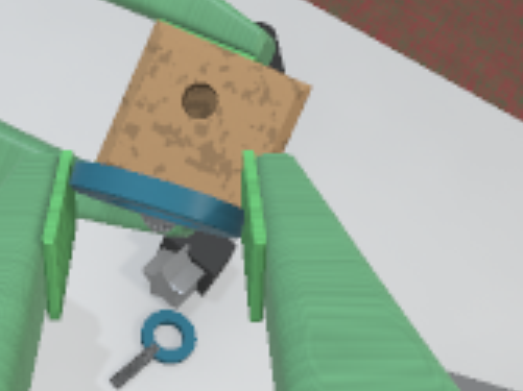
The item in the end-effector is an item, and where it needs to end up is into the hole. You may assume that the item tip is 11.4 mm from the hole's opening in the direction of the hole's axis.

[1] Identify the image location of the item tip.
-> (161, 216)
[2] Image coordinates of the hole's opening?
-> (200, 100)
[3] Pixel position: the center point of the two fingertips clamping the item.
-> (158, 187)
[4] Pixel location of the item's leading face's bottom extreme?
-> (161, 233)
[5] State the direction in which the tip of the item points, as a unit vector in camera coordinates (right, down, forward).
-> [0.03, 0.11, 0.99]
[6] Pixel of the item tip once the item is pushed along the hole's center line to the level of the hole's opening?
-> (165, 210)
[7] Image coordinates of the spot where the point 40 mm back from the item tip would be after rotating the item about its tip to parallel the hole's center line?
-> (143, 244)
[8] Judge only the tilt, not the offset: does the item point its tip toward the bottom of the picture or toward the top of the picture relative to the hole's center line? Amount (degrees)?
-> Down, 8.7°
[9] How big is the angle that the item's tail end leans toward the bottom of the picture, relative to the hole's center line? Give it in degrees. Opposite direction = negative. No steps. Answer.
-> -8.7
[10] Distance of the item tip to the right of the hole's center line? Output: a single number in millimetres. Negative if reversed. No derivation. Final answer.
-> -6.2
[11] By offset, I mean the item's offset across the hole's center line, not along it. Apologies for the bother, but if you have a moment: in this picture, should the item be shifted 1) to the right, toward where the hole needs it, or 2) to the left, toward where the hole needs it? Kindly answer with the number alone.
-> 1
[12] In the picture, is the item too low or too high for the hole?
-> It's too low in the picture.
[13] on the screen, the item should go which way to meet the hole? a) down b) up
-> b
